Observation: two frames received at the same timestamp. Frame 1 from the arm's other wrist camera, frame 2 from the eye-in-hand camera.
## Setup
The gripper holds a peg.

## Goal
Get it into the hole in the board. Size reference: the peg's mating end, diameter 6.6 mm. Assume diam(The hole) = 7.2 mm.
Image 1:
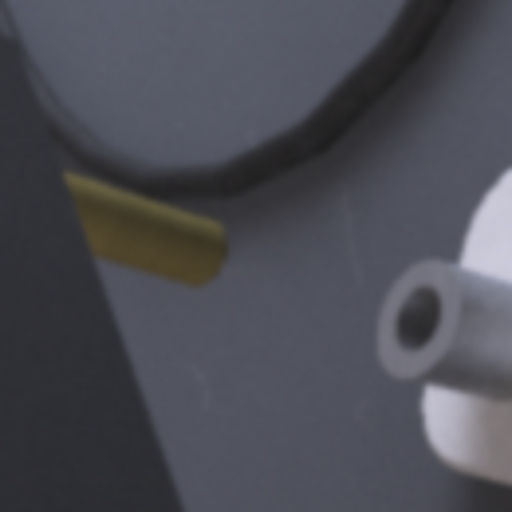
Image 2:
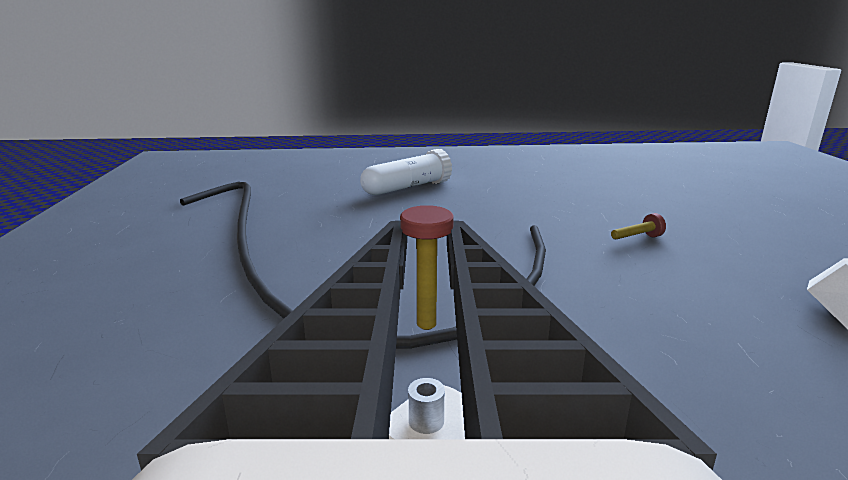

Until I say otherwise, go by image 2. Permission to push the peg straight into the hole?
Yes. It's lined up and straight, so push it straight in.
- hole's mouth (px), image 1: (418, 318)
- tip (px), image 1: (214, 258)
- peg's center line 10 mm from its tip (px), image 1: (125, 230)
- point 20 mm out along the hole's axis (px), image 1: (263, 273)
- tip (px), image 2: (426, 326)
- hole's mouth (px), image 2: (426, 389)
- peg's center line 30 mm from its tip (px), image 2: (426, 244)
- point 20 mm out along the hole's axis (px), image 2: (426, 341)
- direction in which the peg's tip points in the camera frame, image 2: [0.00, 0.92, 0.40]
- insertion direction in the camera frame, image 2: [0.00, 0.92, 0.39]
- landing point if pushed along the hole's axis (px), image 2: (426, 389)
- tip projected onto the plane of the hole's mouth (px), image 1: (418, 318)

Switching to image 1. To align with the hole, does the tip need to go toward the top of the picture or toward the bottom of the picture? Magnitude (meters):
0.000 m
